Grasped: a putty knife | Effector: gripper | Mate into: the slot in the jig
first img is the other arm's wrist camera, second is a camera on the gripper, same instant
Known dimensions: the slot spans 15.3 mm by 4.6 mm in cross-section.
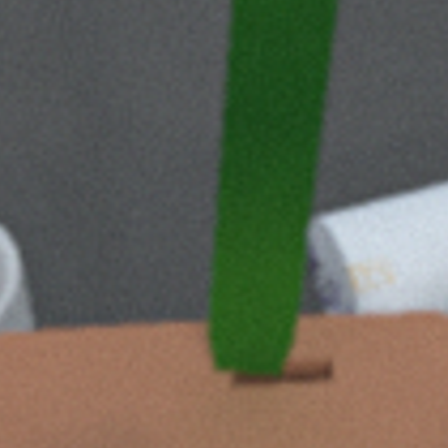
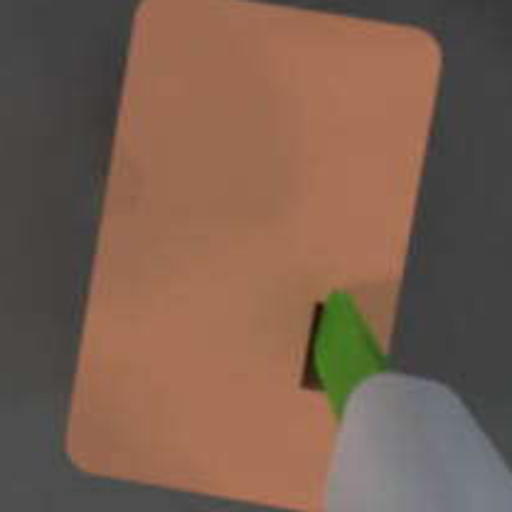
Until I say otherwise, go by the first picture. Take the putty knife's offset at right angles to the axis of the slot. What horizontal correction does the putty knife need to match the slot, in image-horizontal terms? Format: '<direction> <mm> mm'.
right 5 mm

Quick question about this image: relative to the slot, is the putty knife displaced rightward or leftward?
It's displaced leftward.

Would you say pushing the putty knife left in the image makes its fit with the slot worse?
Yes

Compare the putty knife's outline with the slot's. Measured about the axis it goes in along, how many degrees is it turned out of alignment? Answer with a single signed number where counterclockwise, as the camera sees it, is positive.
-3 degrees

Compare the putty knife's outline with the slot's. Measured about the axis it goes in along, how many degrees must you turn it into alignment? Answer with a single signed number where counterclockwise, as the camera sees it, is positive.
+3 degrees

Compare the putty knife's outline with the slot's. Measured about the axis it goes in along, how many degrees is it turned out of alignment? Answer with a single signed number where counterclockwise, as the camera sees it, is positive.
-3 degrees

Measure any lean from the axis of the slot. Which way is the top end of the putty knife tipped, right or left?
It's tipped right.

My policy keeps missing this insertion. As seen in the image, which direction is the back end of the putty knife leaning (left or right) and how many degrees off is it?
Right, 7 degrees

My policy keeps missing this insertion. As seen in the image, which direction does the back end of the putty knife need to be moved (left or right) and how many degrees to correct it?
Left, 7 degrees

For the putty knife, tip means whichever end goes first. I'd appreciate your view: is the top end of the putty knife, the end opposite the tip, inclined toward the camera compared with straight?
No

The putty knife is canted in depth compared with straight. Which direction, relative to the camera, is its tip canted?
Toward the camera

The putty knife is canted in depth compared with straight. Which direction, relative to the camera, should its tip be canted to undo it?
Away from the camera
